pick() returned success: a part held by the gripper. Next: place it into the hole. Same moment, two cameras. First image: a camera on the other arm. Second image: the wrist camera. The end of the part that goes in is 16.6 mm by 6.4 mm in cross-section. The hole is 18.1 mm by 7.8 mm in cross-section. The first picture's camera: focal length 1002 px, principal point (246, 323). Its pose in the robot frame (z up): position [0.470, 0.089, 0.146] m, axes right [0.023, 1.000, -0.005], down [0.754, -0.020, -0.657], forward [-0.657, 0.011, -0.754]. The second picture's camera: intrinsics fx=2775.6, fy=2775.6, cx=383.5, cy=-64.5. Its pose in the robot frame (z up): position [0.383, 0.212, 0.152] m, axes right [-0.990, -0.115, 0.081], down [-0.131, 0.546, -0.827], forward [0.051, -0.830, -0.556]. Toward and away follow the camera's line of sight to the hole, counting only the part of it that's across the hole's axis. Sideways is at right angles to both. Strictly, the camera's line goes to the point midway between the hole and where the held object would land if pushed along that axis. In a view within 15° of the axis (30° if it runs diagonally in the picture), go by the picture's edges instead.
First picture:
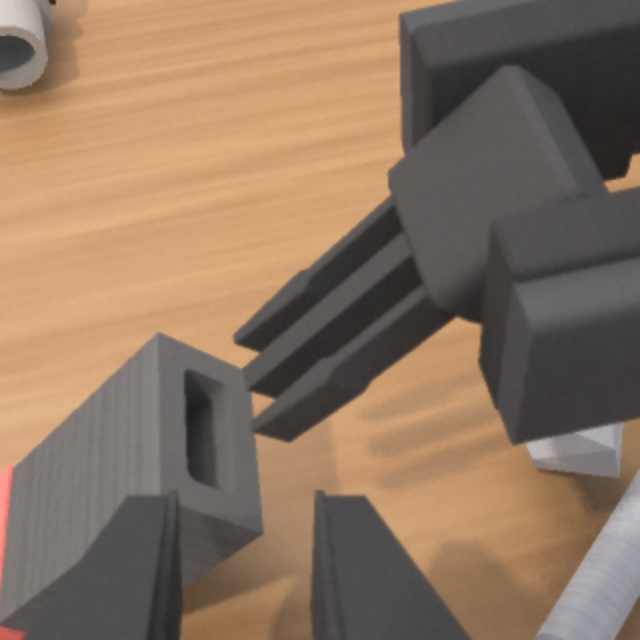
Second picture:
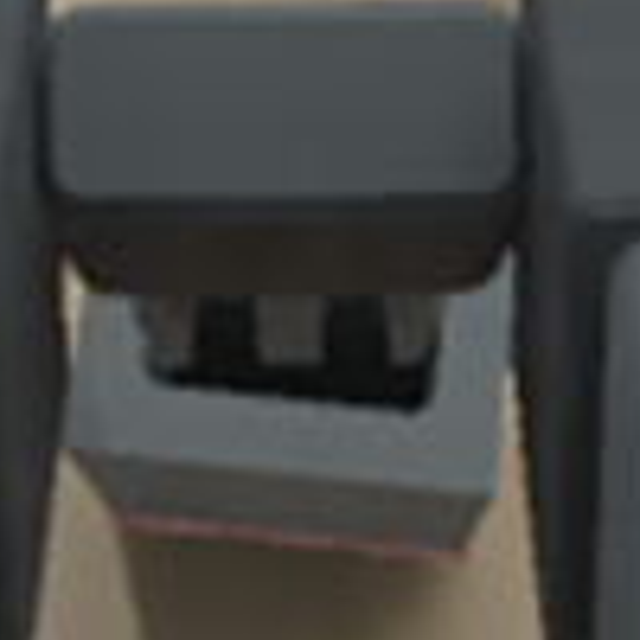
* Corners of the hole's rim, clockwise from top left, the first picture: (183, 365), (228, 385), (236, 496), (187, 478)

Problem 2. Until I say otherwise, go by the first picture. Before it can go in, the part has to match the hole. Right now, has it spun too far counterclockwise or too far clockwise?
counterclockwise

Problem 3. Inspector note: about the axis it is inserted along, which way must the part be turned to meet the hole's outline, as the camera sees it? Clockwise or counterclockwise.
clockwise

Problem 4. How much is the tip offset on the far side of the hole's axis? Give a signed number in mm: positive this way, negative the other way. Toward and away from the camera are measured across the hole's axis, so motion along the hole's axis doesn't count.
0
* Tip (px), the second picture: (290, 308)
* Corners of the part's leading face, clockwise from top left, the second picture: (160, 255), (419, 251), (422, 361), (159, 365)
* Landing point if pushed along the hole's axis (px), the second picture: (293, 338)
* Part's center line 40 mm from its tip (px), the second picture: (285, 152)
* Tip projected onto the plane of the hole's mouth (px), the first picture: (209, 429)
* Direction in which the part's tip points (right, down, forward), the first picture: [-0.62, 0.55, 0.56]
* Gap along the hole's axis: 11 mm
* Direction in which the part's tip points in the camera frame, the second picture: [-0.03, 0.30, 0.95]
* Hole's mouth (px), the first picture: (209, 429)
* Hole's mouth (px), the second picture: (293, 338)
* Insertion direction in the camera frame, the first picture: [-0.62, 0.55, 0.56]

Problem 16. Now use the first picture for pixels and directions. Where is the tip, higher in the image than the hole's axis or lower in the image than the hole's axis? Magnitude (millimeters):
0 mm
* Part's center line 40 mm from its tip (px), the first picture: (502, 189)
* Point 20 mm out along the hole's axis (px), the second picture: (288, 278)
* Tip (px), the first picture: (260, 387)
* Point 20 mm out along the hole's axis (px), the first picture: (308, 349)
